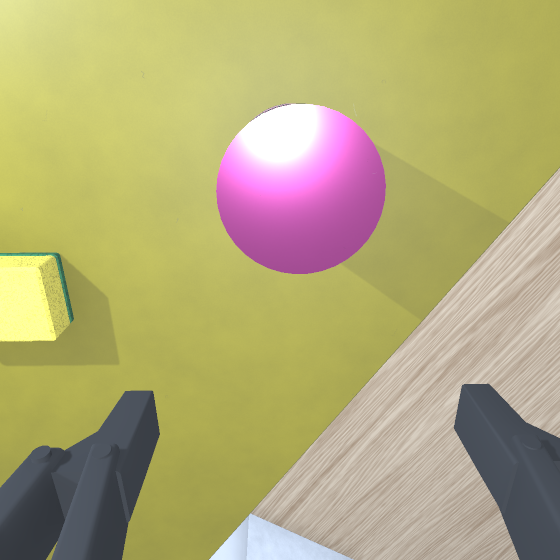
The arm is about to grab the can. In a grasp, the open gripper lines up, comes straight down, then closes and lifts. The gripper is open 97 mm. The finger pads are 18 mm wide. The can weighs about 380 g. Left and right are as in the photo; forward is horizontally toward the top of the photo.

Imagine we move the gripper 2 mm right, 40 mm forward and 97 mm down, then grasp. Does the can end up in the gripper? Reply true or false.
true
